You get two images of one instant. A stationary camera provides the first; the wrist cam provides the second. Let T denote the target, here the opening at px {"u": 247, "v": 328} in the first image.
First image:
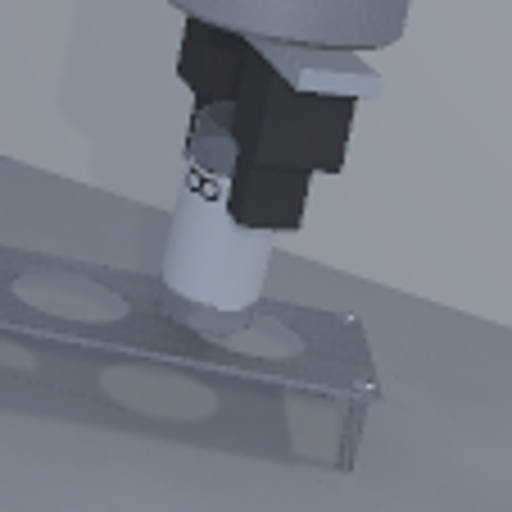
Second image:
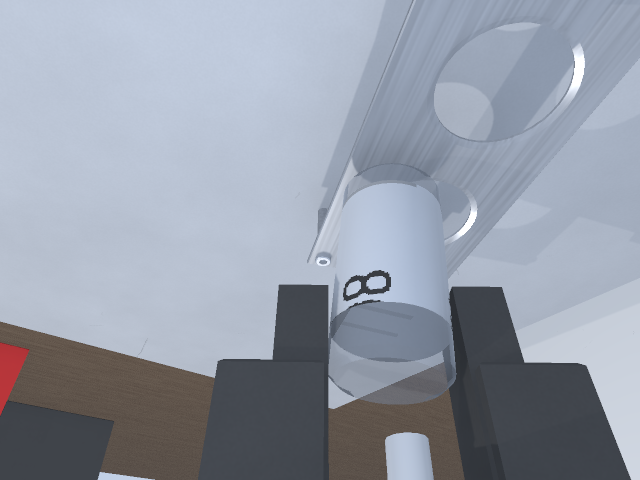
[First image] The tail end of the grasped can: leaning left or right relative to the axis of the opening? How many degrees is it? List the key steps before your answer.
Leading end at [202, 312]
30 mm back along its center line: [225, 220]
If it were straight, that would be at [224, 216]
The difference has a component of 1.4 px right
At about 3.47 px/mm, that's 1.4 / 3.47 = 0.4 mm
Its tail end leans asin(0.4 / 30) = 1° that way, so its leading end points left
So: right, 1°

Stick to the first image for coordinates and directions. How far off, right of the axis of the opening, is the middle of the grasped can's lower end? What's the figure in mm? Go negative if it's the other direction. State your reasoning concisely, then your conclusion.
Leading end at [202, 312], opening at [247, 328]
Gap along the axis ≈ 9.1 mm
Pushed straight in, it lands at [195, 341]
Its miss has a component of 47.7 px left
Scale that way ≈ 3.38 px/mm
Offset = 47.7 / 3.38 = 14.1 mm
So: -14.1

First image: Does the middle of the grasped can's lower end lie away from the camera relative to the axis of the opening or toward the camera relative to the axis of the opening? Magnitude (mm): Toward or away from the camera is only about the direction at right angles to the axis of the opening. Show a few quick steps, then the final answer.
The first image: leading end at [202, 312], opening at [247, 328]
The second image: leading end at [390, 195], opening at [419, 218]
Let g be the gap along the axis, d the offset away from the first image's camera, and s the offset to the right in the first image
s ≈ -14.1 mm
In the first image it looks 1.1 mm out along the axis: 0.93 g + 0.36 d = 1.1
In the second image it looks -7.4 mm across the axis (right is positive): 0.78 d - 0.62 s = -7.4
Solving: g = 9.2 mm, d = -20.7 mm
So: toward, 20.7 mm

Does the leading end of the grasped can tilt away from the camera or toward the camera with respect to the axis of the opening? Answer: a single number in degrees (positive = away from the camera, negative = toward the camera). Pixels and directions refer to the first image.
6
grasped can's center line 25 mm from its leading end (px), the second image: [390, 258]
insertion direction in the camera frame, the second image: [0.01, -0.78, 0.63]
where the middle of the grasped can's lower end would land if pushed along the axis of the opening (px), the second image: [388, 175]

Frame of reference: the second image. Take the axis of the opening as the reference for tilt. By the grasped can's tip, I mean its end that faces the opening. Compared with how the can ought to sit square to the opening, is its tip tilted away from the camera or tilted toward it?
Away from the camera

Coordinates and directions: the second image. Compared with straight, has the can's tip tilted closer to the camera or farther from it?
Farther from the camera.
